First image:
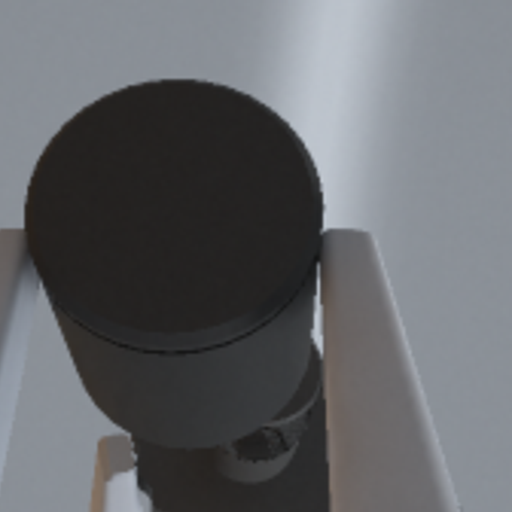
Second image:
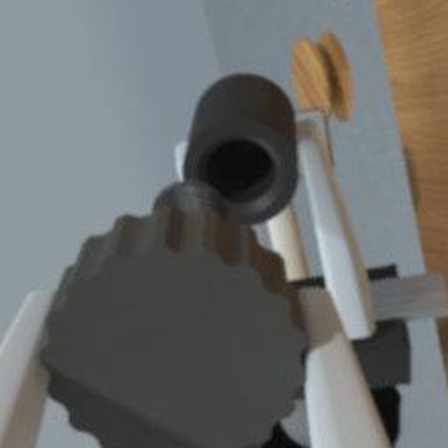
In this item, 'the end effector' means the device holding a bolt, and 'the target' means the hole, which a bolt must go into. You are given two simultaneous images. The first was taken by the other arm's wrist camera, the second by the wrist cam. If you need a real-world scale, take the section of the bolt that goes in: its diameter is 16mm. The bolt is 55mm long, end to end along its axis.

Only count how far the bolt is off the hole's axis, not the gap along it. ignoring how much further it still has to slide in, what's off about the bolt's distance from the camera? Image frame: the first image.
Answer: it's too far

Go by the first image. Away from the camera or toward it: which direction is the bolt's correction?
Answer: Toward the camera.

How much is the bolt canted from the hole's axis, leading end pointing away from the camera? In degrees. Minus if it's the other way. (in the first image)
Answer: -4

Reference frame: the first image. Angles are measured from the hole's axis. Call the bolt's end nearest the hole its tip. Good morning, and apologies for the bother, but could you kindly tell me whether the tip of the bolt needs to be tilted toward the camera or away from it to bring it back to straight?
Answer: Away
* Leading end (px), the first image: (266,368)
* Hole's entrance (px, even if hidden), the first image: (192,333)
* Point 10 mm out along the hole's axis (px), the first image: (196,363)
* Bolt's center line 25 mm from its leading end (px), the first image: (254,412)
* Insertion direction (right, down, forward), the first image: [0.00, -0.37, -0.93]
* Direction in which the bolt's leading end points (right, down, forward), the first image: [0.07, -0.30, -0.95]
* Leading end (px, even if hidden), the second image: (190,215)
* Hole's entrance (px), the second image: (240,175)
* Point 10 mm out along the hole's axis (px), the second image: (238,195)
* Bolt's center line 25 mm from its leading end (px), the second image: (184,271)
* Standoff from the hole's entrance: 25.5 mm
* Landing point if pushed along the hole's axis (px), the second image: (200,162)
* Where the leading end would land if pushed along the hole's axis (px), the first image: (266,293)

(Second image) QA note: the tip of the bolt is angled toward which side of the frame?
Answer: Left

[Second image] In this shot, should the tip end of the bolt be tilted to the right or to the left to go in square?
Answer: It should be tilted to the right.
